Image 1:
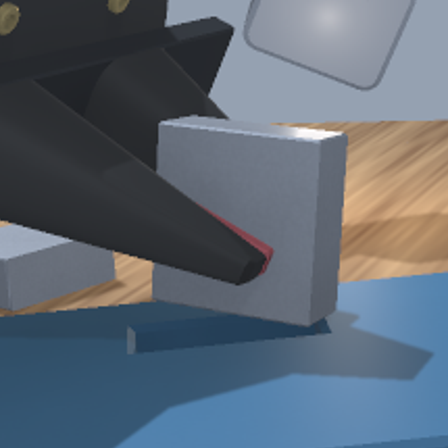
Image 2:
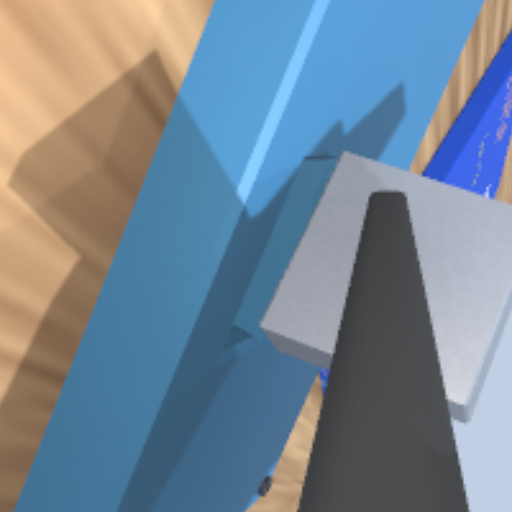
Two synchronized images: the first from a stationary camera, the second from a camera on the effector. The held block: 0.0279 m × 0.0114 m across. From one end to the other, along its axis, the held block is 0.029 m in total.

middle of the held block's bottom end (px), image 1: (243, 306)
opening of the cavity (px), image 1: (227, 329)
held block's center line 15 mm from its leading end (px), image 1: (248, 216)
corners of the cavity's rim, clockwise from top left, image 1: (134, 326), (313, 308), (324, 331), (134, 351)
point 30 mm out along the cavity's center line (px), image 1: (211, 148)
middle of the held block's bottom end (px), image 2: (309, 250)
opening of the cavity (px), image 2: (280, 257)
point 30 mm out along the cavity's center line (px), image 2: (465, 354)
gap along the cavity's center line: 3.5 mm
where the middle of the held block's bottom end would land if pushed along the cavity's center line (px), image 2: (288, 239)
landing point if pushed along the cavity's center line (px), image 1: (245, 327)
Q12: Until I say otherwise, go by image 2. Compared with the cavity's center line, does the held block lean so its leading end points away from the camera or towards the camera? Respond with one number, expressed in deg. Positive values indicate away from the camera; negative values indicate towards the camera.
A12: +3
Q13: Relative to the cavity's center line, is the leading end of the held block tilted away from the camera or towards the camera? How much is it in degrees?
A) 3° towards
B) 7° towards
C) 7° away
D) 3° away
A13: D
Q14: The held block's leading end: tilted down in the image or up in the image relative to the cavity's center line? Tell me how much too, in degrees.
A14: down, 7°
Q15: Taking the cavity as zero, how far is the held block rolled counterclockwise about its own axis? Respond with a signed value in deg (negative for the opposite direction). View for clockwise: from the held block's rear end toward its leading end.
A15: -30
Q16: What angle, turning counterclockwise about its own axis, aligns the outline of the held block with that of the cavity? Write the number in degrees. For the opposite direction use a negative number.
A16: +30
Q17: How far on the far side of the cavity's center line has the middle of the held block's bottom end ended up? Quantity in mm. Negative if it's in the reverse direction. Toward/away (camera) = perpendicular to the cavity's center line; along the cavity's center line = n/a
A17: -0.9
